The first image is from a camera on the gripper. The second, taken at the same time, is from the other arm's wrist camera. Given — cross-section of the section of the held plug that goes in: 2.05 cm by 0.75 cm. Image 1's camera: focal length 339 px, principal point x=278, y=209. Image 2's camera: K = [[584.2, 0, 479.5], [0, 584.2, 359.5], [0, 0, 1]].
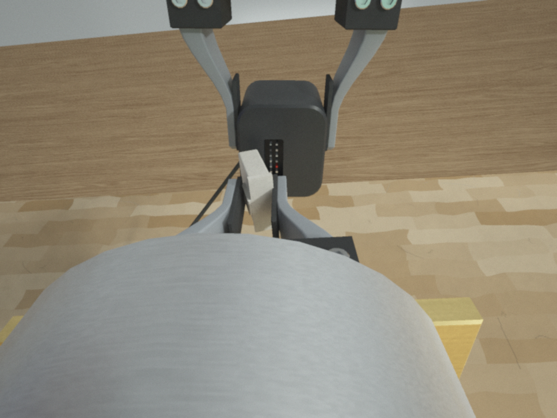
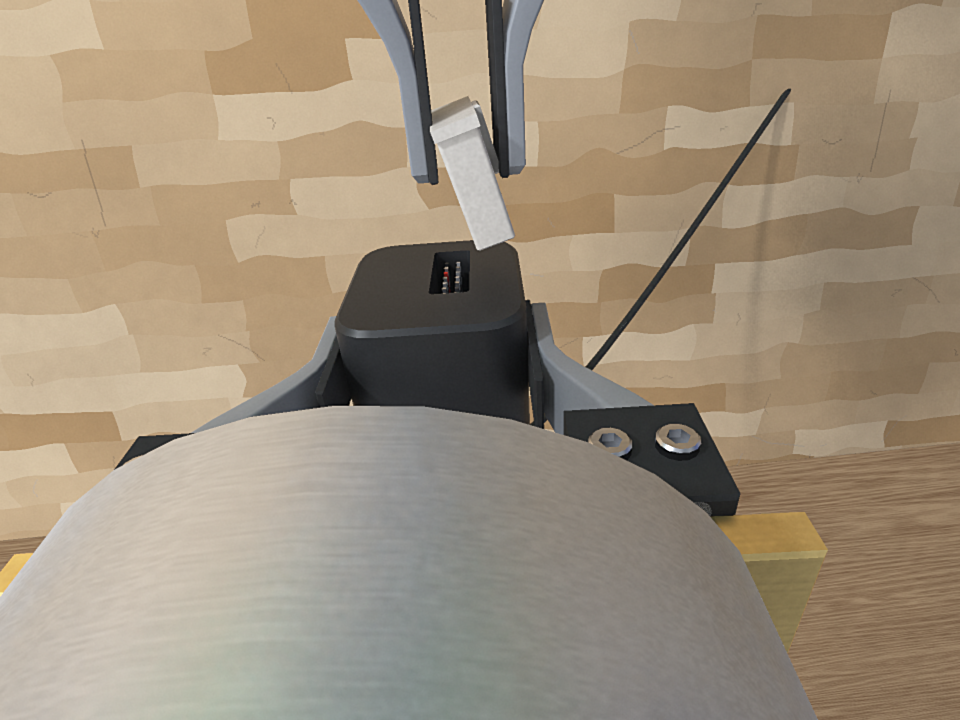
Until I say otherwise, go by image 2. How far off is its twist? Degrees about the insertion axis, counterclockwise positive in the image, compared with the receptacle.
+4

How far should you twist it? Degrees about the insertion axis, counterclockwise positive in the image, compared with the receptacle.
-4

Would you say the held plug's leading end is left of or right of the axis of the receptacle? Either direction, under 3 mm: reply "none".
Right

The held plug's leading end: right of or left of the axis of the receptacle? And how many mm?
Right, 8.9 mm
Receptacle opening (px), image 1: x=273, y=163
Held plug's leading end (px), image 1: x=250, y=174
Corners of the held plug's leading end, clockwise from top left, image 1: x=237, y=152, x=257, y=148, x=262, y=194, x=244, y=197
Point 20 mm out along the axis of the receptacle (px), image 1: x=272, y=188
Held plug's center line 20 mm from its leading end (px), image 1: x=261, y=201
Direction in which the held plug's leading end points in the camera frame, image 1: [-0.26, -0.55, 0.79]
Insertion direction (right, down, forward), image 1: [0.01, -0.57, 0.82]
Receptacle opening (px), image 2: x=450, y=270
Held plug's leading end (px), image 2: x=491, y=226
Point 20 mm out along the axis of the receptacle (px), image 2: x=440, y=171
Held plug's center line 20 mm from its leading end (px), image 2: x=455, y=126
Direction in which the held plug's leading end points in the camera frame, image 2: [0.33, 0.79, 0.51]
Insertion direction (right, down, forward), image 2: [0.07, 0.84, 0.54]
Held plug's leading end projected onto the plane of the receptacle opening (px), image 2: x=494, y=266
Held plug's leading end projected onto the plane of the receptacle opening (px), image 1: x=252, y=164
